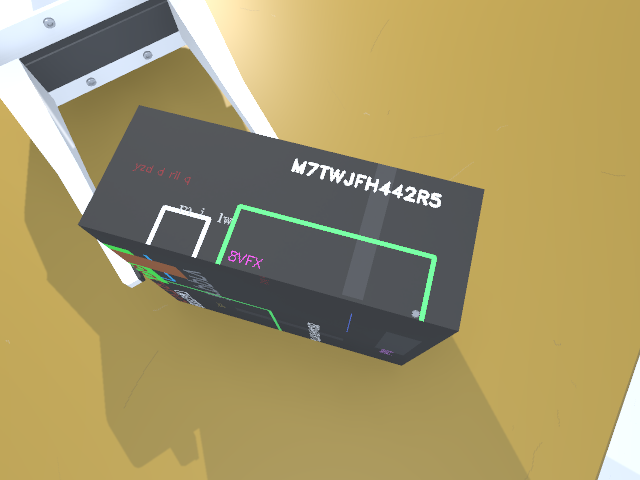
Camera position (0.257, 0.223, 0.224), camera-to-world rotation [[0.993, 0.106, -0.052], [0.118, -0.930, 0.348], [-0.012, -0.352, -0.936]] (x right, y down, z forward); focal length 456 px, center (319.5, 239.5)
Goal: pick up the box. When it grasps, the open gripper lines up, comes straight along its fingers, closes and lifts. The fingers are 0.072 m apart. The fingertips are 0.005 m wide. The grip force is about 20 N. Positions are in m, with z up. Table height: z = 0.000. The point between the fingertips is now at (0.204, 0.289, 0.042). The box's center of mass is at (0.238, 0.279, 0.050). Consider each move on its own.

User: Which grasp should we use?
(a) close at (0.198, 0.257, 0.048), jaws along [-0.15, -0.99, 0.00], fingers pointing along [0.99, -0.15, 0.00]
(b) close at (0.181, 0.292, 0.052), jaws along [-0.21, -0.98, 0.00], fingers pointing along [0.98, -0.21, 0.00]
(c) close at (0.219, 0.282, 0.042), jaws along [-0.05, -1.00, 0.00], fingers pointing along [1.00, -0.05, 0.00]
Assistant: (c)

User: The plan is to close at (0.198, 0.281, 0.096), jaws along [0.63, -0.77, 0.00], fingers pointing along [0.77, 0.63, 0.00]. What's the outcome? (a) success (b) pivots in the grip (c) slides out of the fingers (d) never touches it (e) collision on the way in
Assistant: c

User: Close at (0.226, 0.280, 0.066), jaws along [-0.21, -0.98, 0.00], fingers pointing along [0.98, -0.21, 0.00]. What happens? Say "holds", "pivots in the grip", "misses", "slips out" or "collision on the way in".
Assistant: holds

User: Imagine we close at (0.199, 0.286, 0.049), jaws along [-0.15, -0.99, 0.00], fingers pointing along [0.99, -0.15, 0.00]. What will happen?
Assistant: It's held firmly, and lifts cleanly.

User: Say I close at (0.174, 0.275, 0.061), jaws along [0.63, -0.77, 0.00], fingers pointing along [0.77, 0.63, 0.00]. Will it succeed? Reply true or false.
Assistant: false

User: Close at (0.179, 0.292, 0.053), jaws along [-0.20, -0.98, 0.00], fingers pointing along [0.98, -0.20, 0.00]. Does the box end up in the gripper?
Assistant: No.

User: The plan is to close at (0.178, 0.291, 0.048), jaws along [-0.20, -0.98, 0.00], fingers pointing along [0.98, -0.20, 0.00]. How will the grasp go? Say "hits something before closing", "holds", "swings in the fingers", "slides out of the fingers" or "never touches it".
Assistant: never touches it
